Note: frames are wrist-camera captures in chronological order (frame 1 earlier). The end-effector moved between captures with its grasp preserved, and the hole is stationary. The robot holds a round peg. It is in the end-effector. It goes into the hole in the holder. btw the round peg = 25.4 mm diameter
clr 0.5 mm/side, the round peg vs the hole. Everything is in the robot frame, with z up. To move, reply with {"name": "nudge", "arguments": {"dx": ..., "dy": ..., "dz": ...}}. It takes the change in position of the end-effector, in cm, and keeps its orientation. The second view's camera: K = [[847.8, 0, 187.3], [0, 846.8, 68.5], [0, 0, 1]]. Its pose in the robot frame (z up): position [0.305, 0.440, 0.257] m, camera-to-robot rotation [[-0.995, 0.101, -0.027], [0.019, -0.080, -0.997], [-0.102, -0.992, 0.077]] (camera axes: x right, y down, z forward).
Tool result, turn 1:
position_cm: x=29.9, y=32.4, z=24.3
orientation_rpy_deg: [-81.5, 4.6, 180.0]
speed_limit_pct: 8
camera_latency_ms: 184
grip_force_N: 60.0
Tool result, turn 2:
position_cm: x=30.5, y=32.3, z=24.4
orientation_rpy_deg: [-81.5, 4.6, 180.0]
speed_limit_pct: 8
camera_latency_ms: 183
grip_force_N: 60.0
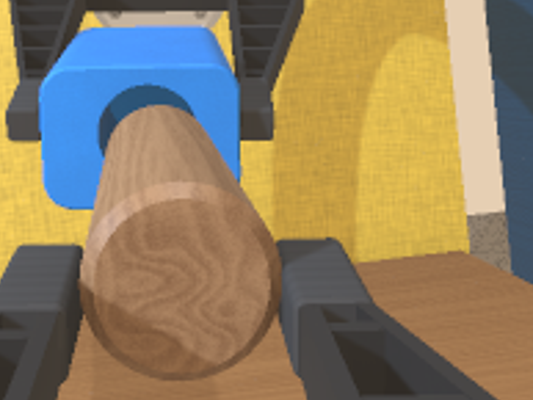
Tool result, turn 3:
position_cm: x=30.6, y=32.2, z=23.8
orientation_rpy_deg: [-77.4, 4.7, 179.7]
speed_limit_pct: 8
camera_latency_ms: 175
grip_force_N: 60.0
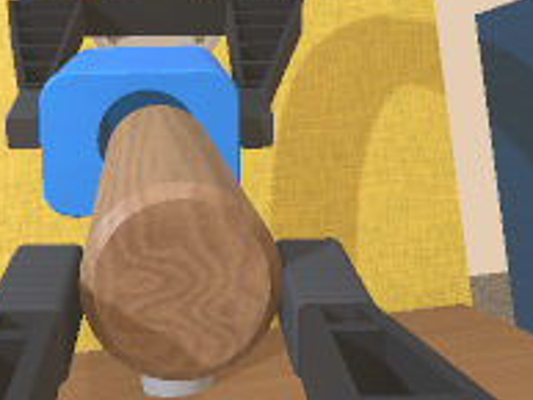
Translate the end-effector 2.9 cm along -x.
{"name": "nudge", "arguments": {"dx": -2.9, "dy": 0.0, "dz": 0.0}}
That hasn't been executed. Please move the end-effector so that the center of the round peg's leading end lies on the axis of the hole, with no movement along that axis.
{"name": "nudge", "arguments": {"dx": 0.3, "dy": 0.0, "dz": 0.1}}
